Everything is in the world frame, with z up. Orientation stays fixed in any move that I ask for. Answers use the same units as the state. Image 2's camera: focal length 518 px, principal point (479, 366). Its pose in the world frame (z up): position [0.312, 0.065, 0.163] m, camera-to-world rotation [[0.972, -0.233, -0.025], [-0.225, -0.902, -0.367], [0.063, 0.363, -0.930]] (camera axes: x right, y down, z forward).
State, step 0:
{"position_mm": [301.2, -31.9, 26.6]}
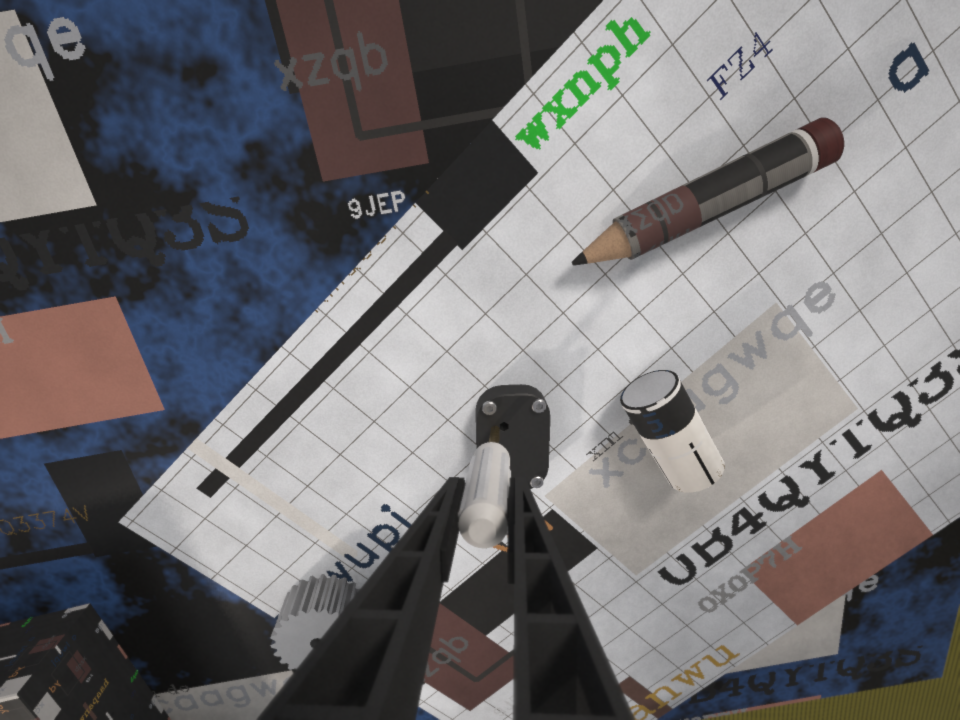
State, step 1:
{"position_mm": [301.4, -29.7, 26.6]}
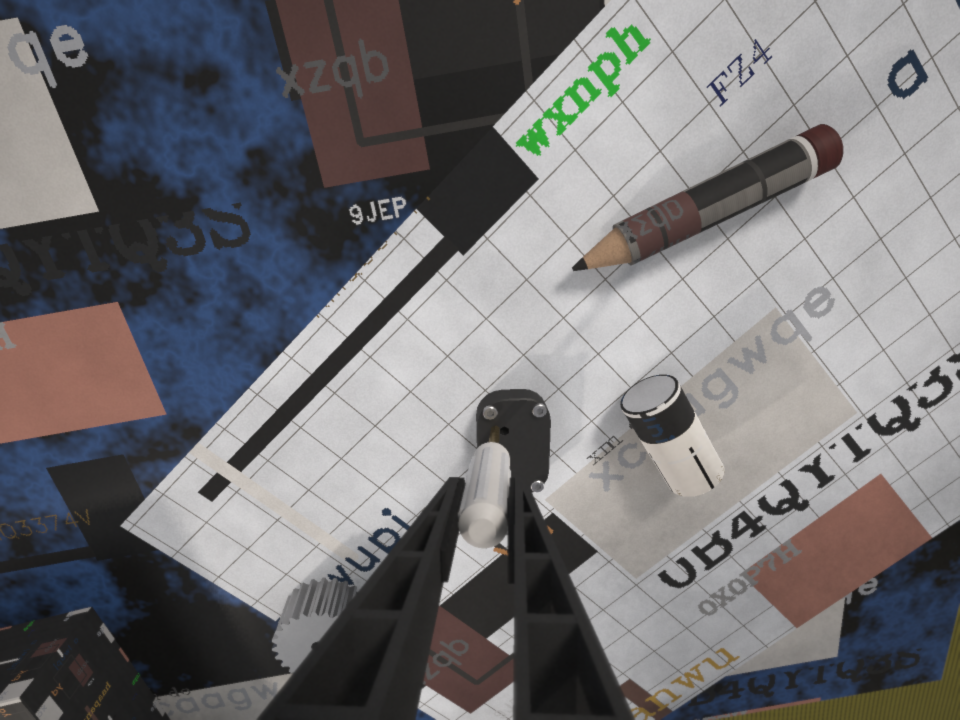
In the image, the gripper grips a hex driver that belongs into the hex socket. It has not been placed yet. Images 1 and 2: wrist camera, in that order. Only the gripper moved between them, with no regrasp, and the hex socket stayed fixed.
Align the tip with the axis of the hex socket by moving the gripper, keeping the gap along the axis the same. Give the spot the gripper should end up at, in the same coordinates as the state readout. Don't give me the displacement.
[305.0, -31.8, 26.6]

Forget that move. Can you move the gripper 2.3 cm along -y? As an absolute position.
[301.4, -52.7, 26.6]
